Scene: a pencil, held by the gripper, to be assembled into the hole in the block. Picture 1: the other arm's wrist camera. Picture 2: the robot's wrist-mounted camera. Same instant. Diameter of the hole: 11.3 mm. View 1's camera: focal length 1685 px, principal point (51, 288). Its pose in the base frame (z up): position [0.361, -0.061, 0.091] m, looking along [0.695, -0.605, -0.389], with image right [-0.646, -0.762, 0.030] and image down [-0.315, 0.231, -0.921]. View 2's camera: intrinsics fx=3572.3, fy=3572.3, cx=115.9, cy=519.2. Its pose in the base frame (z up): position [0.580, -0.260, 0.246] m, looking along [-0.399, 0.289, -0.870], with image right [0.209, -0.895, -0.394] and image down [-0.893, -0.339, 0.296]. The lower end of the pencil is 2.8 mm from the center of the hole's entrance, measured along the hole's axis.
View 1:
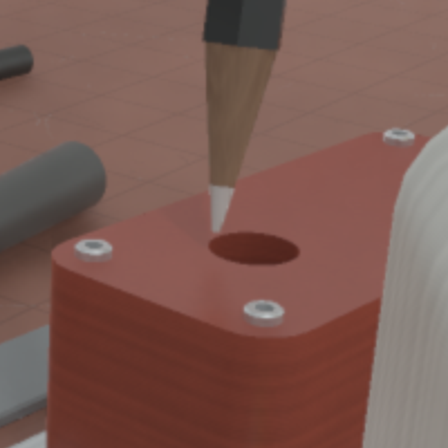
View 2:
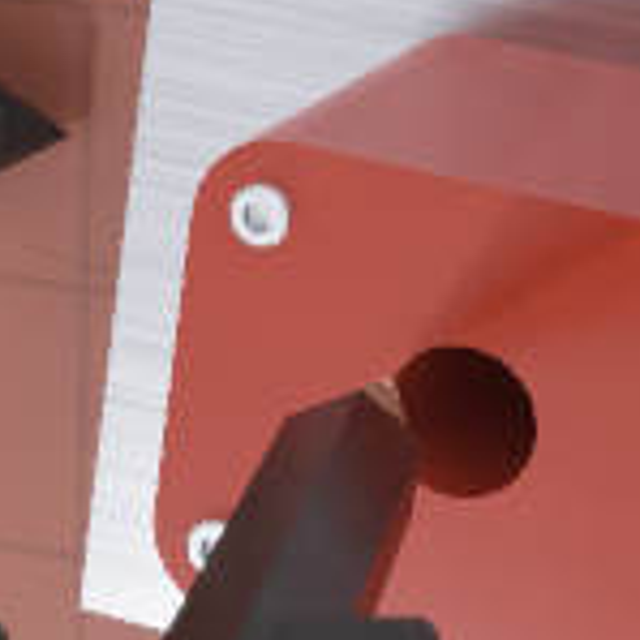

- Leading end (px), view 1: (215, 231)
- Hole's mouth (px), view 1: (253, 248)
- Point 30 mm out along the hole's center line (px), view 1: (273, 8)
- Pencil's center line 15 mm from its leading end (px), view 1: (232, 108)
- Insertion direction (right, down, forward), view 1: [-0.03, 0.92, 0.39]
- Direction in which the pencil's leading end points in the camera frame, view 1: [-0.12, 0.98, 0.18]
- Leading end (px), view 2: (386, 385)
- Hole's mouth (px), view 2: (459, 422)
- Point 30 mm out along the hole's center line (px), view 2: (312, 551)
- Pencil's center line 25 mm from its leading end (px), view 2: (344, 475)
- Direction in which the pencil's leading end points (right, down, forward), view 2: [0.18, -0.26, 0.95]
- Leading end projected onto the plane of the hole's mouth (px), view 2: (399, 375)
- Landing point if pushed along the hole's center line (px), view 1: (214, 253)
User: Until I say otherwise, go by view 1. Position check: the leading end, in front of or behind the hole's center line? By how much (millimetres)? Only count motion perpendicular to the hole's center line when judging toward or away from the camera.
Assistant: 3 mm in front
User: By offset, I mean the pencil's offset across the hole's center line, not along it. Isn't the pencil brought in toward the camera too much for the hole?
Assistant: Yes
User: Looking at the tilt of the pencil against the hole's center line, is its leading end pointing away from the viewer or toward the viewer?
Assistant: Toward
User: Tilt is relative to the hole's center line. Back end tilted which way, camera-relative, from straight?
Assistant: Away from the camera.
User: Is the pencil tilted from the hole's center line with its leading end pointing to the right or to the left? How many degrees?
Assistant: 3° left
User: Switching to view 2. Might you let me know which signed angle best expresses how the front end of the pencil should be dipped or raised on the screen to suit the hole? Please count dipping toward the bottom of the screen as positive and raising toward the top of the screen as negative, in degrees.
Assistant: -3°
